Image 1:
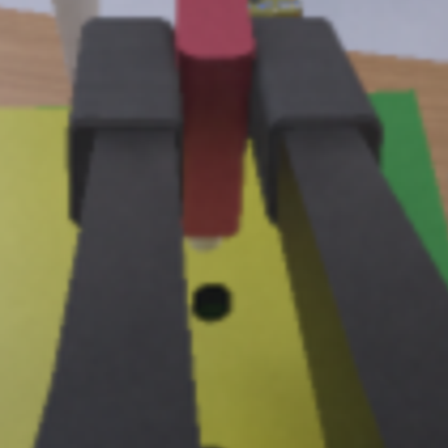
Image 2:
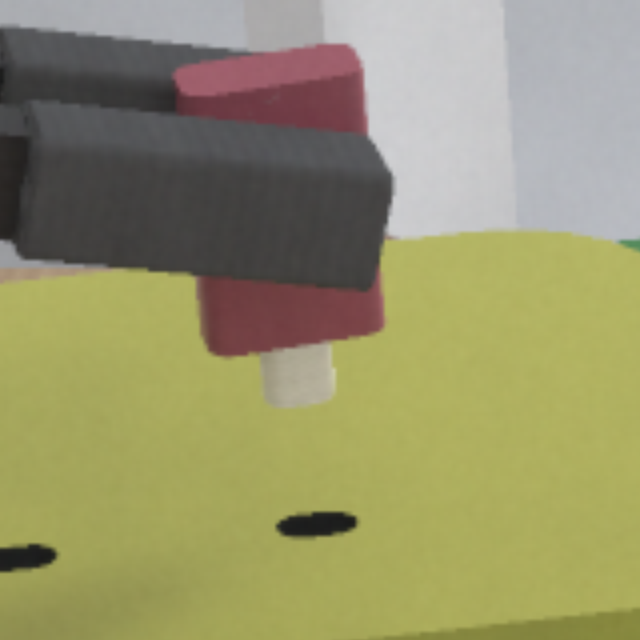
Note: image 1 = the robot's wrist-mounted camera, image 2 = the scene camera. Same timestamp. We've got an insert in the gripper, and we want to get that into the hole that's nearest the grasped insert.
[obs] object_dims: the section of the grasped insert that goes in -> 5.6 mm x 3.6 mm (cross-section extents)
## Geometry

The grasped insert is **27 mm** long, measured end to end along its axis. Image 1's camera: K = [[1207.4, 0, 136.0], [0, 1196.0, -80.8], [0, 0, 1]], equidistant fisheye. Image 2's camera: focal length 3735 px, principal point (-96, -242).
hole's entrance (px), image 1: (211, 302)
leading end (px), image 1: (203, 234)
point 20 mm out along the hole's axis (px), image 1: (202, 159)
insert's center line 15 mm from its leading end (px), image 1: (208, 119)
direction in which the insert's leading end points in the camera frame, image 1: [0.00, 0.88, 0.47]
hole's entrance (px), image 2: (317, 524)
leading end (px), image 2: (299, 395)
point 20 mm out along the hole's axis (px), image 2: (297, 281)
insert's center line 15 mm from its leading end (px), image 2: (282, 217)
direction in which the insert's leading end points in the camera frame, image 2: [0.12, 0.95, 0.30]
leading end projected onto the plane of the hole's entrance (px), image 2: (309, 523)
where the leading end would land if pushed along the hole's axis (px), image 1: (208, 305)
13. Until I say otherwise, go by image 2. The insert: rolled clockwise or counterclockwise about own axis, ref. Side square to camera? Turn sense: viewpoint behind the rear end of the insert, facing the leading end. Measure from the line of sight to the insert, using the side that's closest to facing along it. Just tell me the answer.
counterclockwise
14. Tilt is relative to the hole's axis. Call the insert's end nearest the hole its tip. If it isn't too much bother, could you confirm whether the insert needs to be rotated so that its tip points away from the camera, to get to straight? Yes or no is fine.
No
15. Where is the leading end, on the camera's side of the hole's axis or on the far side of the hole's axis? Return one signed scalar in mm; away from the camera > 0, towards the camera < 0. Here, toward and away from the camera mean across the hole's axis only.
0.3
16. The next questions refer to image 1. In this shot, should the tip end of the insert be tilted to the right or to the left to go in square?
It should be tilted to the right.
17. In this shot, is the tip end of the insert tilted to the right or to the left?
It's tilted to the left.
